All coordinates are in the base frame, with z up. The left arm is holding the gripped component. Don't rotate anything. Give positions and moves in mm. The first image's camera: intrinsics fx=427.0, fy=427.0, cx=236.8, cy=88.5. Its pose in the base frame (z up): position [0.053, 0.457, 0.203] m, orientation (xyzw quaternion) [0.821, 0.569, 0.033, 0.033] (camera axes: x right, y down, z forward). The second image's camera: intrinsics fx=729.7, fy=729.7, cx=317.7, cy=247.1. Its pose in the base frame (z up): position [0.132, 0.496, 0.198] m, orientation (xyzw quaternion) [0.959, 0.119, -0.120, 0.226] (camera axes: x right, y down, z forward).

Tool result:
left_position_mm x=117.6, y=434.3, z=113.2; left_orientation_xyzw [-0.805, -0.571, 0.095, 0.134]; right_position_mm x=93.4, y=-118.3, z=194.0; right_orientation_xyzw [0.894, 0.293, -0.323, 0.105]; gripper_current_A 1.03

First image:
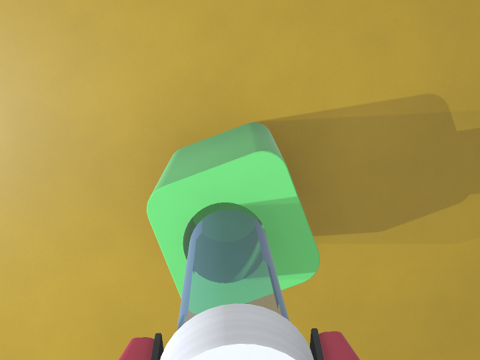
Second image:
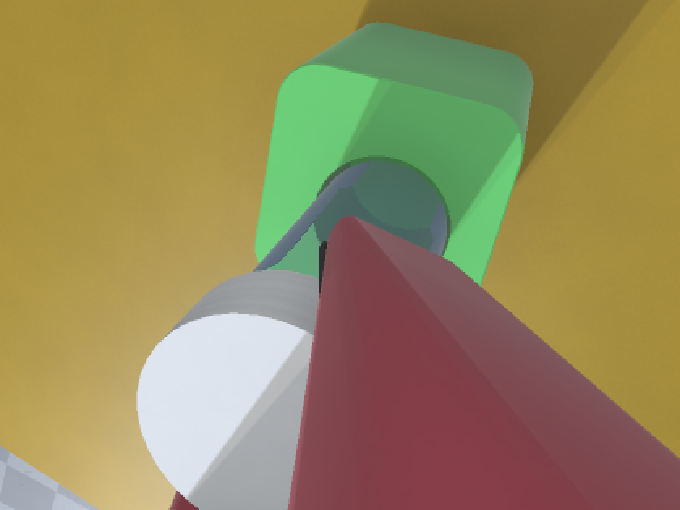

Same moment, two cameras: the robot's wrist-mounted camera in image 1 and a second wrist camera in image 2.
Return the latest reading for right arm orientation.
[0.894, 0.293, -0.323, 0.105]

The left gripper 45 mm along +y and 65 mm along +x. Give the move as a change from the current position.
x=65.0, y=45.0, z=0.0

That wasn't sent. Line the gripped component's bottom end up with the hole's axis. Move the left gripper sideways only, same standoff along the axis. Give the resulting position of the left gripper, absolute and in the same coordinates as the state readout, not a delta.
x=117.0, y=433.2, z=113.2
